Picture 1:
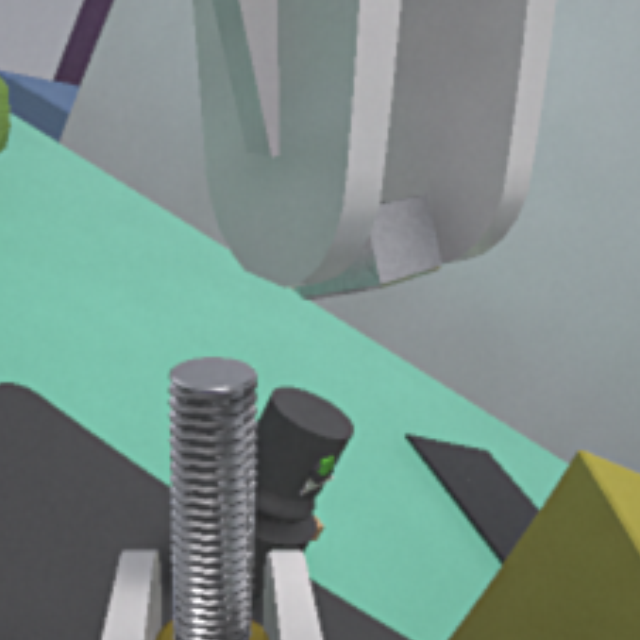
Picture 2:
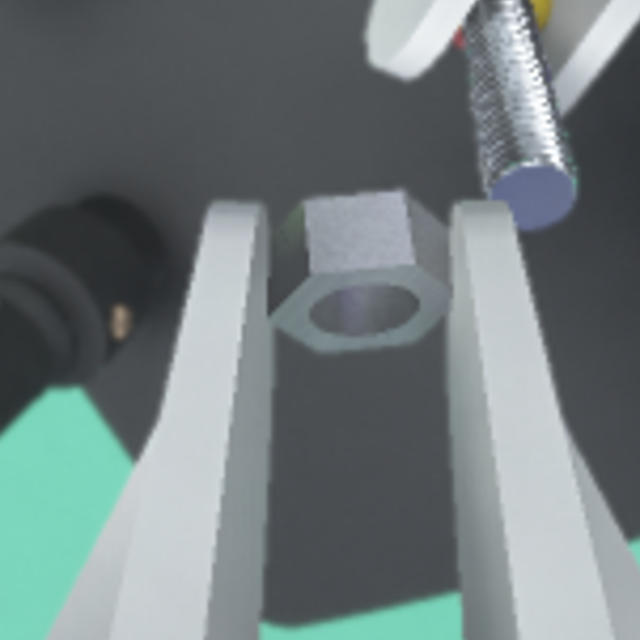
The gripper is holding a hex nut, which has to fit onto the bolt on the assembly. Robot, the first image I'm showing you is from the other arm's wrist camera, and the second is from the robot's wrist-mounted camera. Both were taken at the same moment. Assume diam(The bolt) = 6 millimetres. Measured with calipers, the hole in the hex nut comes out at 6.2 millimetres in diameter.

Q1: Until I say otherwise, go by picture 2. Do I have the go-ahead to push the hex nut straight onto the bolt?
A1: Not yet. Swing the hex nut's back end 4° to the left and 17° toward the viewer, pivoting on its leading end. Shift the hex nut 11 mm to the right and 3 mm away from the viewer. Then push it straight on.
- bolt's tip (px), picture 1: (213, 371)
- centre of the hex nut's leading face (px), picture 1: (366, 282)
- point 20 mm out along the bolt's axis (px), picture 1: (214, 57)
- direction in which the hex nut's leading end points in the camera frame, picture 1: [0.22, 0.98, 0.03]
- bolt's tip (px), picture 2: (532, 197)
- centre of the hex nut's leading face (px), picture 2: (355, 235)
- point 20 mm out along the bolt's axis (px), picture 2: (578, 445)
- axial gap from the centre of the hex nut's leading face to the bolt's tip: 5 mm
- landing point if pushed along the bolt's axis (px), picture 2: (355, 182)
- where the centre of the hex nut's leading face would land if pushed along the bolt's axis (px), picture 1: (362, 350)
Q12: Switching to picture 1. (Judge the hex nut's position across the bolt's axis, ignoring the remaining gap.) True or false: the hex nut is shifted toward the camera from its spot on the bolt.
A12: False
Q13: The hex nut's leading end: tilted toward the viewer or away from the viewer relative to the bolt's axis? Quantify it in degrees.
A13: toward, 10°
